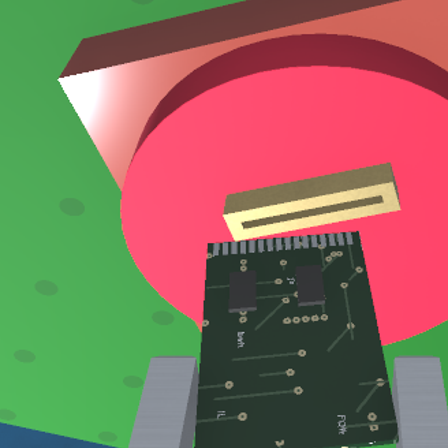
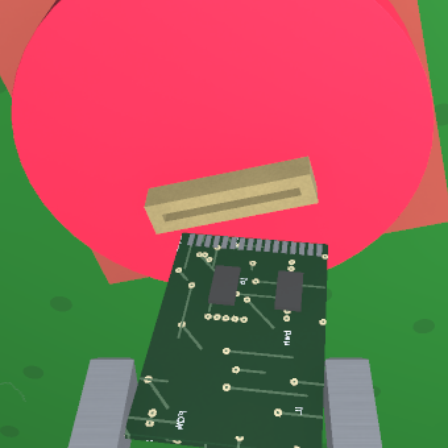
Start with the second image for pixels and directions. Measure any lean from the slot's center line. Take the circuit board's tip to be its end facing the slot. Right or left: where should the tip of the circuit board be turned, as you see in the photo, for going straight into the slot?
left
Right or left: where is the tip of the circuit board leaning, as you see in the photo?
right
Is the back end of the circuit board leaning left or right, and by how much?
Left, 6°
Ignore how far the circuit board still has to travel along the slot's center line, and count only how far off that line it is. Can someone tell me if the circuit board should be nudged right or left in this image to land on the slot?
It should be nudged left.
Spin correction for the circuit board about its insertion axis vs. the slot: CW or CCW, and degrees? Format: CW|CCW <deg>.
CCW 15
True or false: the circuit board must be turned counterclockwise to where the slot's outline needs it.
True
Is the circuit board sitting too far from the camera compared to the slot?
Yes
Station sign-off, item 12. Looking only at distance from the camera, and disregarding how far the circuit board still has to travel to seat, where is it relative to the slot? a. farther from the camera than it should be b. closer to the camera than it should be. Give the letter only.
a
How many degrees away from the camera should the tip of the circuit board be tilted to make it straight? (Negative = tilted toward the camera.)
2°
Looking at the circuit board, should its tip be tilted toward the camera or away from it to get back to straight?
away
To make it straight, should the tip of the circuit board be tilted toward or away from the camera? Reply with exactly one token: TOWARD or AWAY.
AWAY
